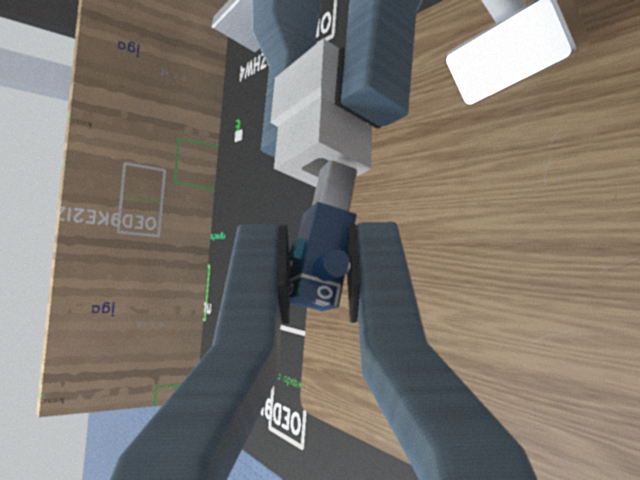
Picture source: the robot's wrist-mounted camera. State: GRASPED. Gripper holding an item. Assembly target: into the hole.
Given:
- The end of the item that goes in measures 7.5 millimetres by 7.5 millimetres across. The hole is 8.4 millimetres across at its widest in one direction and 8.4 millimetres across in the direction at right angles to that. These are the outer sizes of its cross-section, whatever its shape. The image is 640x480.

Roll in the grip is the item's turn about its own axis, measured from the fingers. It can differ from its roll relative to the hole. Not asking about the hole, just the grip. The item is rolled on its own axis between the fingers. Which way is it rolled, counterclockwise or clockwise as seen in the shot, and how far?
Clockwise, 19.6°
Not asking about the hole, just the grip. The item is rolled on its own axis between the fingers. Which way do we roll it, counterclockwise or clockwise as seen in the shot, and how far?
Counterclockwise, 19.6°
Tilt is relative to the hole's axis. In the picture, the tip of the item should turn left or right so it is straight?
left
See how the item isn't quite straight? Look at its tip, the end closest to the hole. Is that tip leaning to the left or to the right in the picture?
Right
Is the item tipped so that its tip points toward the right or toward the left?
Its tip points toward the right.
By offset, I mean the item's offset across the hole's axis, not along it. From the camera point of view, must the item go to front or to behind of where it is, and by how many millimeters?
To behind, 5 mm
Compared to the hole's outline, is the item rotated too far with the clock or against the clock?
against
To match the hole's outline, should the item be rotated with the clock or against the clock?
with
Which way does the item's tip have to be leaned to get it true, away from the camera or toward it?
Away
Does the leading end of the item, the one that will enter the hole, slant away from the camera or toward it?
toward
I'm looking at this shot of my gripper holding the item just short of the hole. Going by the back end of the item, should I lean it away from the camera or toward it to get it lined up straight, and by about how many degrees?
Toward the camera, 4.8°
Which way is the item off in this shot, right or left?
It's off to the right.
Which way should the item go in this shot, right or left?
It should go left.
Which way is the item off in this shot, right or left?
It's off to the right.
